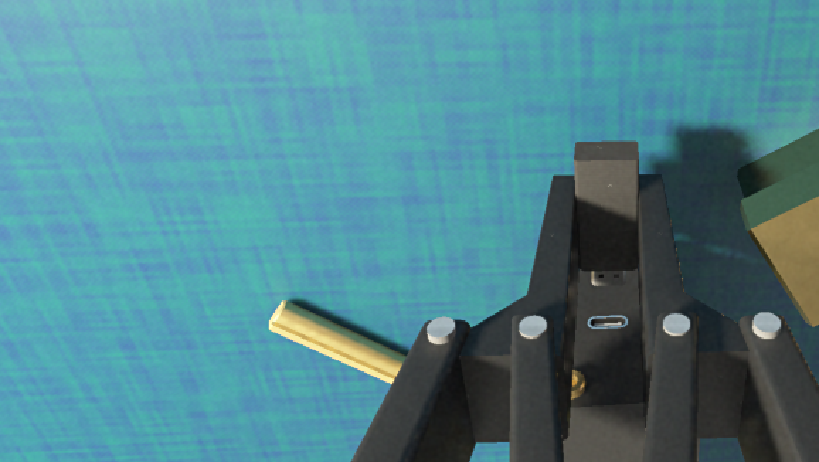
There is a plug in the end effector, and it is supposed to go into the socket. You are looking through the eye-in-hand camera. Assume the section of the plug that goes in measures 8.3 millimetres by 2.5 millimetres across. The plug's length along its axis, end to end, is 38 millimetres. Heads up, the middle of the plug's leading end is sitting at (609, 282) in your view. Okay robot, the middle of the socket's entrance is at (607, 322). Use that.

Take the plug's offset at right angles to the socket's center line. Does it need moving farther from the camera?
No.
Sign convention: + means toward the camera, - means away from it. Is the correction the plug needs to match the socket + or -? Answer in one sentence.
The correction is +.
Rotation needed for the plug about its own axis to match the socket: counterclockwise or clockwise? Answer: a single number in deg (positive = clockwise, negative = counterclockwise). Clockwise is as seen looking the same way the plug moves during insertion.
-3
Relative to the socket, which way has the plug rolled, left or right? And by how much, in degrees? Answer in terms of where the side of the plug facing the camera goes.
3° left
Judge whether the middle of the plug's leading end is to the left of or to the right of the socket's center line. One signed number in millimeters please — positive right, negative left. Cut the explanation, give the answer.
0.5
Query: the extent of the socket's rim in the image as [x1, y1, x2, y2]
[590, 317, 625, 327]
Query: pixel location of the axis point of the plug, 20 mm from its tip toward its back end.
(607, 217)
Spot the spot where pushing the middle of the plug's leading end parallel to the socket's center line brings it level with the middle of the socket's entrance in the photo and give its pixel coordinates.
(609, 310)
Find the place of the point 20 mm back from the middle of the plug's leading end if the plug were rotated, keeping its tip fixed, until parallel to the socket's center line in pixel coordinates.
(607, 217)
